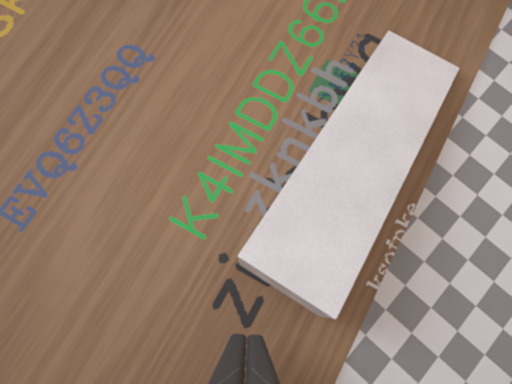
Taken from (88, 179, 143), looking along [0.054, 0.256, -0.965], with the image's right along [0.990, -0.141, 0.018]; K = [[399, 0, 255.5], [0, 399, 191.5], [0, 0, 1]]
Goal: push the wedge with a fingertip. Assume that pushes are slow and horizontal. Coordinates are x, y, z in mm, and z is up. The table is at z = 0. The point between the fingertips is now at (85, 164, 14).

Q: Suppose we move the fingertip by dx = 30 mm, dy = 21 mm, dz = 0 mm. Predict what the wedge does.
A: It slides, and turns counterclockwise by about 10° (seen from above).
